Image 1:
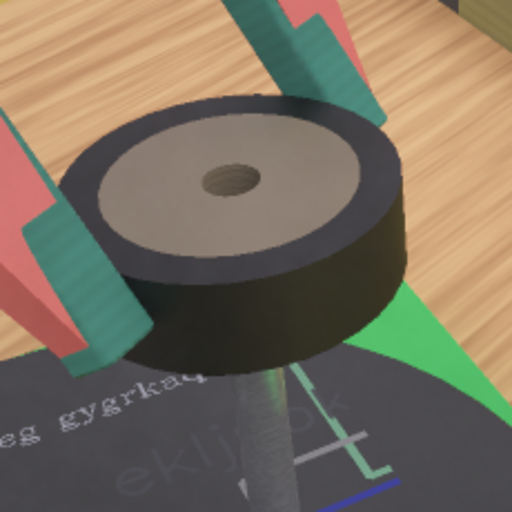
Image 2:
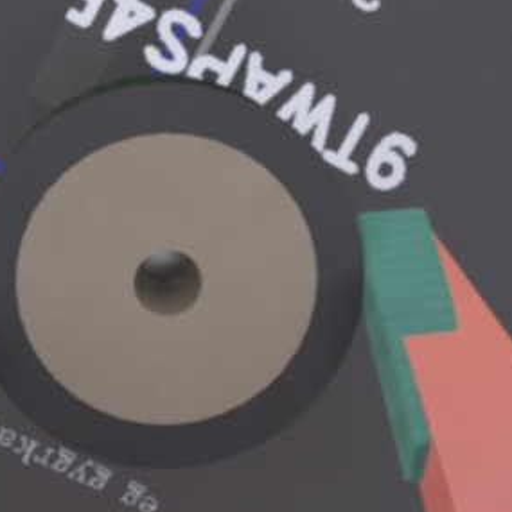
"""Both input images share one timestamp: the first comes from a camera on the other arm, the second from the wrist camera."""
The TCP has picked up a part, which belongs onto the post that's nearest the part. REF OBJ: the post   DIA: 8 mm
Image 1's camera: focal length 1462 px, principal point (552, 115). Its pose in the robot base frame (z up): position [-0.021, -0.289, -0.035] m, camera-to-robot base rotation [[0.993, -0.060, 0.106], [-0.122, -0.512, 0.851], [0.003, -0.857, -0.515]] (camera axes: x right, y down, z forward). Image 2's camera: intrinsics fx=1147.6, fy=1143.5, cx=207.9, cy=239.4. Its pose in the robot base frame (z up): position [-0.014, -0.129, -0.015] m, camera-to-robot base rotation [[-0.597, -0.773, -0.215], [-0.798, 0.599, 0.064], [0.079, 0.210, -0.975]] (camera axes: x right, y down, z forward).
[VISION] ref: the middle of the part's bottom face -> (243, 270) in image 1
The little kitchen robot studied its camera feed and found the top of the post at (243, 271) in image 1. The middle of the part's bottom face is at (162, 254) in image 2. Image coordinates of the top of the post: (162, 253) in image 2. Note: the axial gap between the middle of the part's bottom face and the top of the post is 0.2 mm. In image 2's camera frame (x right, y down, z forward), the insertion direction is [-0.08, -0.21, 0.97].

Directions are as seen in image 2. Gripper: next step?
It's lined up and straight, so push it straight on.
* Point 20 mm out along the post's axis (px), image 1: (228, 155)
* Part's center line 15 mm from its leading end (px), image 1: (231, 184)
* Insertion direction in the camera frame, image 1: [0.00, 0.86, 0.52]
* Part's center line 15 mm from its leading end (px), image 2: (167, 281)
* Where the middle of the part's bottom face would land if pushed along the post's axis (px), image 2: (162, 253)
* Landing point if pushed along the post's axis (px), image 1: (243, 271)
